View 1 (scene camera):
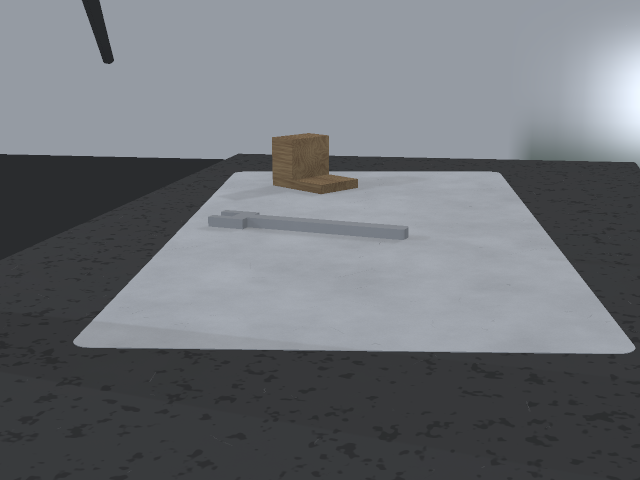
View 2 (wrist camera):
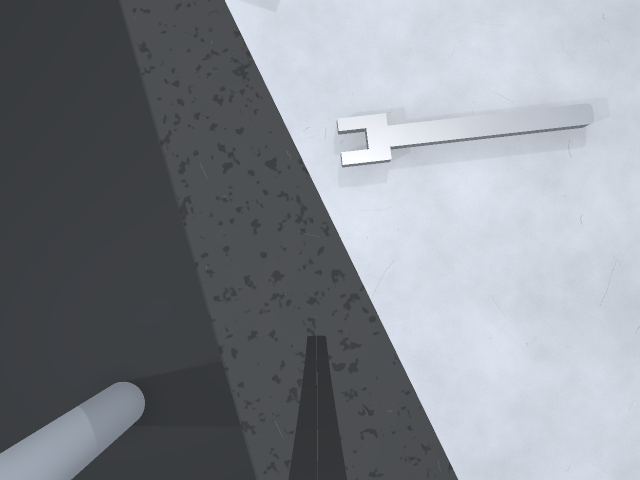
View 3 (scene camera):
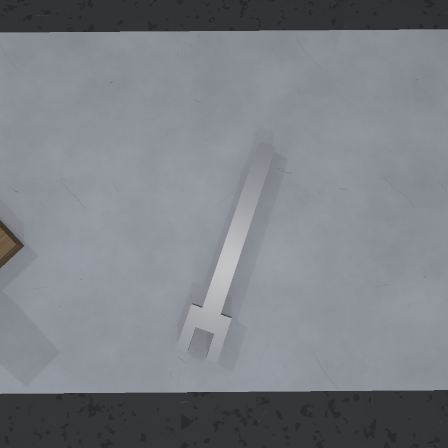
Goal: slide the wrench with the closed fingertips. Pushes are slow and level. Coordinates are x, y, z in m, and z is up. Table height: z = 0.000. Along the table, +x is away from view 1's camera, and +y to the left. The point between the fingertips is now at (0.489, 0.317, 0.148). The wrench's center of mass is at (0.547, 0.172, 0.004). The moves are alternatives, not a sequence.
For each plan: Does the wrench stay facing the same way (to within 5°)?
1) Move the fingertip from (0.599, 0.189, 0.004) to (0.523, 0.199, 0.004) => No.
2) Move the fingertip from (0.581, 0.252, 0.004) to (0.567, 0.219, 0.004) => Yes.
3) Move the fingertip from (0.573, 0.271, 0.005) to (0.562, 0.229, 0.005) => Yes.
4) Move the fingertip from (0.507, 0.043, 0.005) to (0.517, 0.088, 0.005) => Yes.
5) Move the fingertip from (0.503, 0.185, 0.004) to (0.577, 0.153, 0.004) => No.
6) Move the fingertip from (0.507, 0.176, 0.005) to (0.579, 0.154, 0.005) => No.
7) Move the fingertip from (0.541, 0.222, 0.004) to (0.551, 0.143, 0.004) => Yes.
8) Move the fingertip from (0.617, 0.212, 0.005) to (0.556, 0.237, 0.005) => No.
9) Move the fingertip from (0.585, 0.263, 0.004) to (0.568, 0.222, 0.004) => Yes.
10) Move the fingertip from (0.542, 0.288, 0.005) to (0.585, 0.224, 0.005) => No.
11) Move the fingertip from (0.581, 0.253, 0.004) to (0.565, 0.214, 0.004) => Yes.
